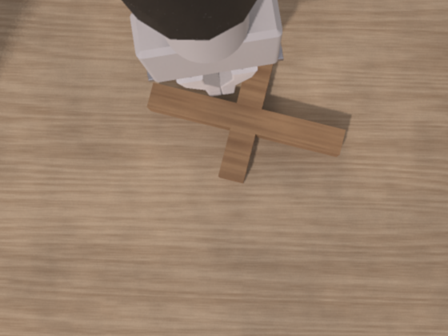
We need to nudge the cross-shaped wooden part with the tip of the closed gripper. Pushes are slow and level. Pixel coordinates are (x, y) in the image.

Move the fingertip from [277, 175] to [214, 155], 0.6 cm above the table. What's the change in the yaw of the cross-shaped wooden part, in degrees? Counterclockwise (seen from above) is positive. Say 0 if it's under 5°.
-33
